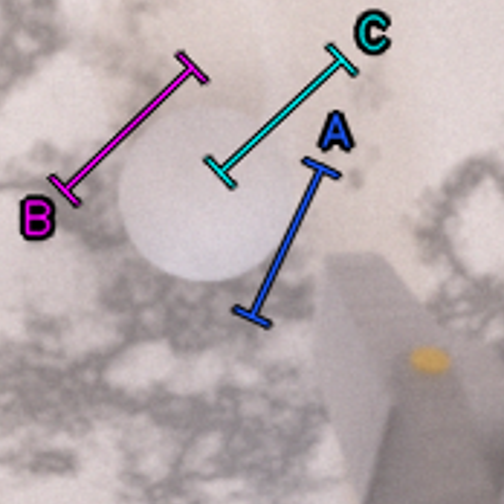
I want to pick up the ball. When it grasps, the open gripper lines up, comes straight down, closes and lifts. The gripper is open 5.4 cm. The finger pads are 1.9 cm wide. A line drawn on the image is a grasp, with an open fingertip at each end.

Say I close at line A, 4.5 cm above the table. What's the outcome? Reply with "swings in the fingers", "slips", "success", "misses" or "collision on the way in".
slips
